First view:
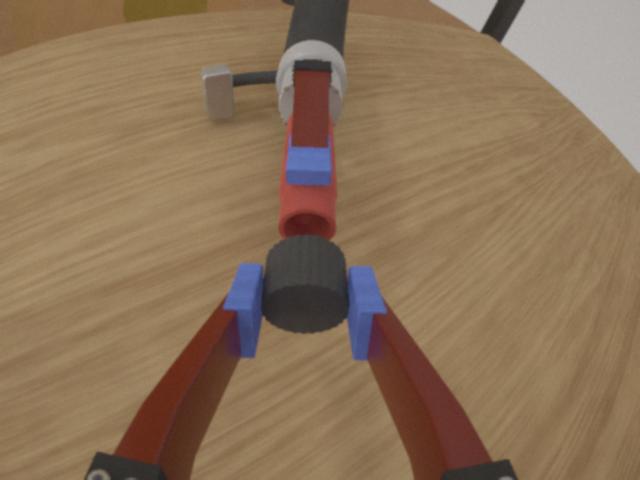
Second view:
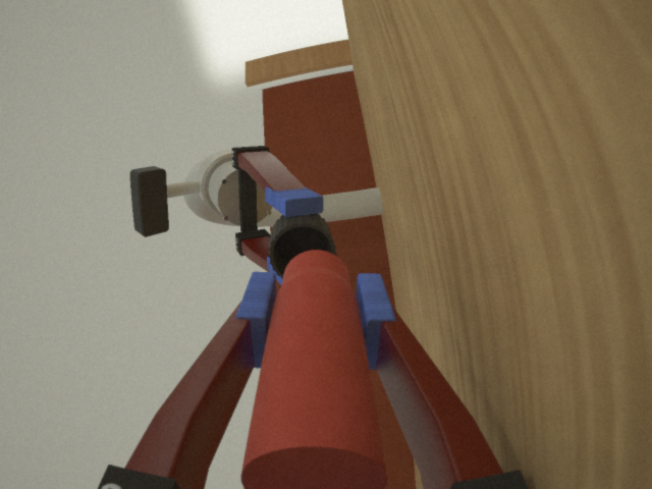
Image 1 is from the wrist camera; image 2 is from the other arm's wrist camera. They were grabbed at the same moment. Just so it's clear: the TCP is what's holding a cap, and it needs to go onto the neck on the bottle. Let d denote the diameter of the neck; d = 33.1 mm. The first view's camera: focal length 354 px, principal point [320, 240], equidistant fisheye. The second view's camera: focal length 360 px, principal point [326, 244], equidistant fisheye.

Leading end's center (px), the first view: [305, 263]
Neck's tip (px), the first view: [307, 229]
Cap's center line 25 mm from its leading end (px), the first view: [305, 305]
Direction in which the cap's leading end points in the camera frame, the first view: [-0.01, -0.70, 0.71]
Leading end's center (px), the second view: [302, 255]
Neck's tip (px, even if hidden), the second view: [316, 279]
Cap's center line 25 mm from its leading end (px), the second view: [301, 239]
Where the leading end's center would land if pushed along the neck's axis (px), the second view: [300, 279]
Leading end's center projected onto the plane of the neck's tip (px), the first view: [307, 219]
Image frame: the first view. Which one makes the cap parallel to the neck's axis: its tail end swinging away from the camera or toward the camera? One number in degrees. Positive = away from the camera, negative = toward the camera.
+5
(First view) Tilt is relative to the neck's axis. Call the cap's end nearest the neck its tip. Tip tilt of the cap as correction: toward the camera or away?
As correction, the tip should be tilted 5° toward the camera.
